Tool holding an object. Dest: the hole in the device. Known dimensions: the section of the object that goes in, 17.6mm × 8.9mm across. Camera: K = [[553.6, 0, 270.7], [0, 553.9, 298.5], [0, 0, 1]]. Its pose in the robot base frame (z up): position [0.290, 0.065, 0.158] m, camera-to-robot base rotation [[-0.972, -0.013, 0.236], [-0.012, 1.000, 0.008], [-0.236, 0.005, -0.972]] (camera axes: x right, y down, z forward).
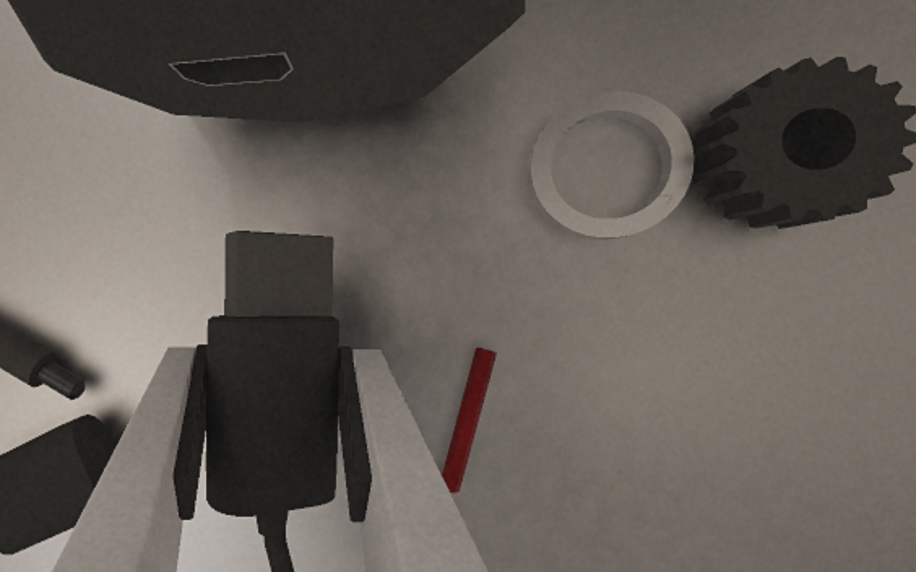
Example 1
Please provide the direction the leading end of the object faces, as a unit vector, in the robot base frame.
[0.00, -1.00, 0.00]
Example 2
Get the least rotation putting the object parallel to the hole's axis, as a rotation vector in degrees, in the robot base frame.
[0, 0, 0]
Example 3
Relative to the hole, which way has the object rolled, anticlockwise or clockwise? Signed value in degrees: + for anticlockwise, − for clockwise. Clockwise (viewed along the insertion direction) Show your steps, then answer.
Across its leading end, its midline runs from [227, 232] to [320, 238]
Matched to the hole, that would run from [226, 236] to [326, 235]
So it's rolled about 39° clockwise
=> -39
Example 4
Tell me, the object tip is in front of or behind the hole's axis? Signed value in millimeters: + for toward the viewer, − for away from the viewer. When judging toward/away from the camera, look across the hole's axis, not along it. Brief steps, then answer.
Leading end at [275, 235], hole at [235, 71]
Gap along the axis ≈ 26.1 mm
Pushed straight in, it lands at [277, 82]
Its miss has a component of 10.1 px away from the viewer
Scale that way ≈ 2.36 px/mm
Offset = 10.1 / 2.36 = 4.3 mm
=> -4.3
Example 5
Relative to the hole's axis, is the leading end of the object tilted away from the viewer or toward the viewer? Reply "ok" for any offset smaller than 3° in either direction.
ok
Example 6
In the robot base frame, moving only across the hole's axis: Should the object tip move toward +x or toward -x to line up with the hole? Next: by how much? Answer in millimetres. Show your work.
Move to the right ≈ -7.0 mm, along [-0.96, 0.00, -0.27]
Move away from the viewer ≈ -4.3 mm, along [0.27, 0.00, -0.96]
x: -7.0 × -0.96 + -4.3 × 0.27 = 5.6 mm
=> +x, 5.6 mm
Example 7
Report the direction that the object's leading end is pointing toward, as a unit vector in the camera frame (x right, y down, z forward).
[0.01, -1.00, -0.01]
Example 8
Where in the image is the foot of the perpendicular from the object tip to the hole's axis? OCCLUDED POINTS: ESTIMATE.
[233, 232]
